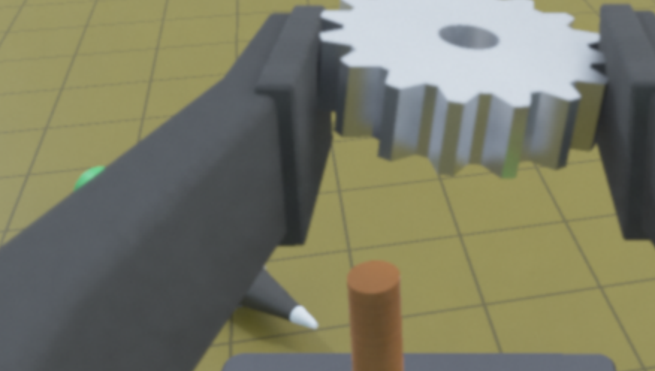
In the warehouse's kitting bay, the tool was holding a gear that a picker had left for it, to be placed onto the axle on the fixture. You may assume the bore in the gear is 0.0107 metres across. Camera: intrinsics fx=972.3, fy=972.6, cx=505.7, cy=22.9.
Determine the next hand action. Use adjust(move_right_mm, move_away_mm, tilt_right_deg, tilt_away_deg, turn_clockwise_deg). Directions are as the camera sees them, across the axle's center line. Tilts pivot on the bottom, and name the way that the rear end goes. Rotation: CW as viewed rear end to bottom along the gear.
adjust(-16.4, 5.9, -8, 0, 0)
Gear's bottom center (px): (459, 102)
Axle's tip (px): (373, 276)
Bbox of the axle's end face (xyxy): [346, 260, 400, 293]
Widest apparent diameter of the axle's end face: 54 px
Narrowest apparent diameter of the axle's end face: 32 px
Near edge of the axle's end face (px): (373, 293)
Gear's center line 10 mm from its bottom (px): (467, 49)
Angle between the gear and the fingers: 89 degrees
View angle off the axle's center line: 53 degrees
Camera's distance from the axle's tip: 19.5 cm
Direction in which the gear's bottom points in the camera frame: [-0.15, 0.92, 0.36]
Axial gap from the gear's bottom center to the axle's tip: 39.7 mm
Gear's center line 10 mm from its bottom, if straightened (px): (458, 49)
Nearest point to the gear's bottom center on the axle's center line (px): (364, 90)
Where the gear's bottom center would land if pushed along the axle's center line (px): (460, 290)
